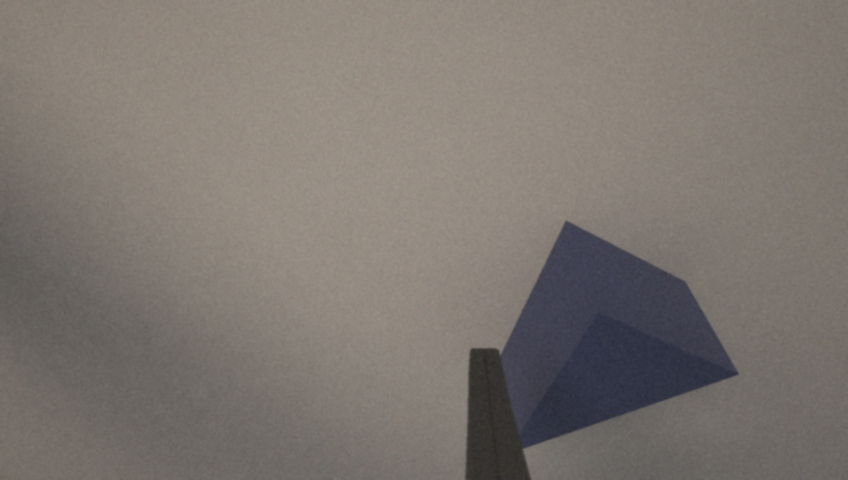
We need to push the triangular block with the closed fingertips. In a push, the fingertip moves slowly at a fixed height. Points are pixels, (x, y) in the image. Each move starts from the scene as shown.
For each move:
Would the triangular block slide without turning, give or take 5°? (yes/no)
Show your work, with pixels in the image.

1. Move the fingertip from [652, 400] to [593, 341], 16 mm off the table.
Center of mass: [589, 339]
The line of the push goes through the center of mass.
That leaves almost no lever to turn it.
Answer: yes

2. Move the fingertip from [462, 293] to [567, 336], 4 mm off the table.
Center of mass: [589, 339]
Looking along the push, its line passes 15 mm right of the center of mass.
Pushing on the right turns it counterclockwise.
Answer: no
